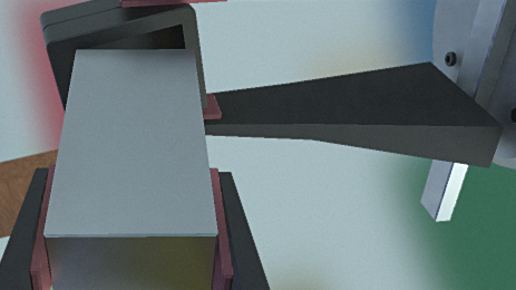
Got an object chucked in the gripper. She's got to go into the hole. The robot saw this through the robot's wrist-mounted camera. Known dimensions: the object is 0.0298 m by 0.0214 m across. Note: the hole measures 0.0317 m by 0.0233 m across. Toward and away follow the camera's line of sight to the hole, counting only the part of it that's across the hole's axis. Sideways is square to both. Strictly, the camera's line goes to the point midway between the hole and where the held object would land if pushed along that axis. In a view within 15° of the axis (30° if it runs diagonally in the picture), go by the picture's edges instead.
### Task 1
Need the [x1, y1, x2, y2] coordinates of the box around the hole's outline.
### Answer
[64, 23, 193, 129]
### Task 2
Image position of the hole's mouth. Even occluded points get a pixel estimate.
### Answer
(131, 78)
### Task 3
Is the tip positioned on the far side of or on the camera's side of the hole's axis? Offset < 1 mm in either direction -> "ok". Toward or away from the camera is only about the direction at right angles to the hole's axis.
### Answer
ok
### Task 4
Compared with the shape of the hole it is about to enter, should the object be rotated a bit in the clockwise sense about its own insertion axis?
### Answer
No
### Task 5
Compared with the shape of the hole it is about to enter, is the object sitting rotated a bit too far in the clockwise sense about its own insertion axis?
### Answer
Yes
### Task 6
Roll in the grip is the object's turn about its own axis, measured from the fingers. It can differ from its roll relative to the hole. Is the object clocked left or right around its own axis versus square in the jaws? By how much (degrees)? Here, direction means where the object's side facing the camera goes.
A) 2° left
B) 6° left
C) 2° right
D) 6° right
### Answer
A
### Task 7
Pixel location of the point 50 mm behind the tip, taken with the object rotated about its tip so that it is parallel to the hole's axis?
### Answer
(188, 193)
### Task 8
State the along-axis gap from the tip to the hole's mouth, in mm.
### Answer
4.4 mm
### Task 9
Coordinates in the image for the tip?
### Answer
(135, 85)
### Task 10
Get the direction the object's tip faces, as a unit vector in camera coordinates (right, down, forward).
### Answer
[0.00, -0.63, 0.77]
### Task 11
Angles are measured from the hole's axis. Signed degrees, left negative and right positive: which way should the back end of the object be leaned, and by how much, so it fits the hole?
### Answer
+14°
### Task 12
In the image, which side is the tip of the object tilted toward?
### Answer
Right
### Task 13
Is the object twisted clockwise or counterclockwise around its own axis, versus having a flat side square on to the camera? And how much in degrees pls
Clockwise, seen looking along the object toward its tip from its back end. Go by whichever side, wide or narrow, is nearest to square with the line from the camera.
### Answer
counterclockwise, 2°
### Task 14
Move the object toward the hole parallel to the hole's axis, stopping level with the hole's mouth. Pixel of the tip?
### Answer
(132, 78)
